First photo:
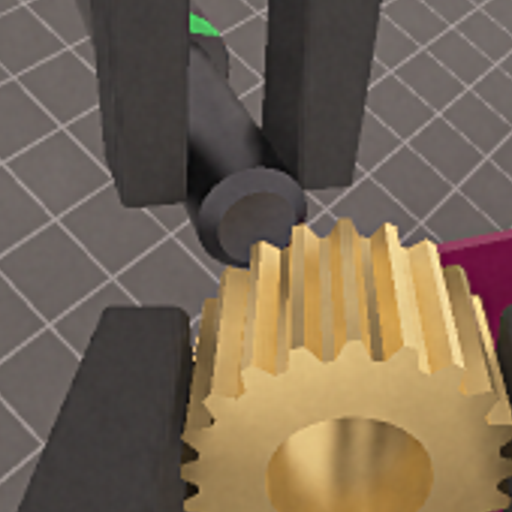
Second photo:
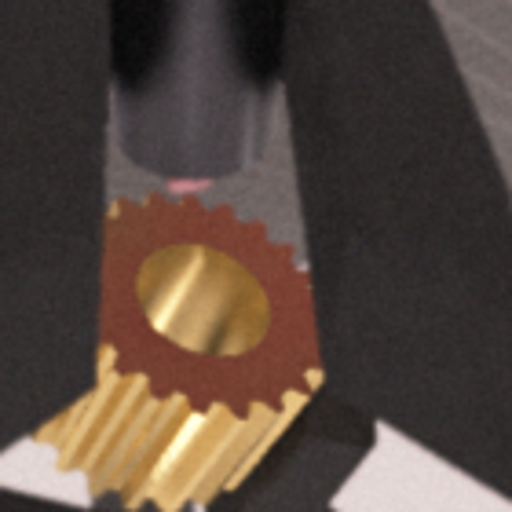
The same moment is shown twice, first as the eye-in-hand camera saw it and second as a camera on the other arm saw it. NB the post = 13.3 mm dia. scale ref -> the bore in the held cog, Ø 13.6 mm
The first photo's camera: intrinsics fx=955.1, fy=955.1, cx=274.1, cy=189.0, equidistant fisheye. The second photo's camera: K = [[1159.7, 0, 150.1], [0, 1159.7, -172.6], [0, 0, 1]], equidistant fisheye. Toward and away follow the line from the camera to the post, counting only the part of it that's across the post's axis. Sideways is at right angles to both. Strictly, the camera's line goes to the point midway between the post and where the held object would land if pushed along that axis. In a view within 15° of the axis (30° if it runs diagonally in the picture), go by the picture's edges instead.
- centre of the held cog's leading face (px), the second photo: (204, 298)
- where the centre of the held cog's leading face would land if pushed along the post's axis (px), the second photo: (214, 135)
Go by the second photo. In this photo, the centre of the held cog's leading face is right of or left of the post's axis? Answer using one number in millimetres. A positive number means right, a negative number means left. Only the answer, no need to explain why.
1.7
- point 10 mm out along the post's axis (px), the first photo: (284, 275)
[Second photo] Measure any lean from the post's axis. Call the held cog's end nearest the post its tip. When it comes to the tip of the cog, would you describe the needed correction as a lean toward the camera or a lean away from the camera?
Toward
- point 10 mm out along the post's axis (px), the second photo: (189, 218)
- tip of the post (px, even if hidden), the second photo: (193, 139)
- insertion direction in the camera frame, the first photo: [-0.30, -0.47, 0.83]
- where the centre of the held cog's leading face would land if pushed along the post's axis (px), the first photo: (272, 229)
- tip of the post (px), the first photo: (257, 227)
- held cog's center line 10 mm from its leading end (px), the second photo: (168, 355)
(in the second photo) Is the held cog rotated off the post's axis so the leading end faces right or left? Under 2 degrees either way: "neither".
right
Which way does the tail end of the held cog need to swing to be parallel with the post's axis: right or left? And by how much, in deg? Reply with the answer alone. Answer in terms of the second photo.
19 degrees right
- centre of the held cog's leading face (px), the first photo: (342, 347)
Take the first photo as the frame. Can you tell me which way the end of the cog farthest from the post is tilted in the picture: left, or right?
Left
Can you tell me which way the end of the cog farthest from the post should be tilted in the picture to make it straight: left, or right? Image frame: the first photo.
Right
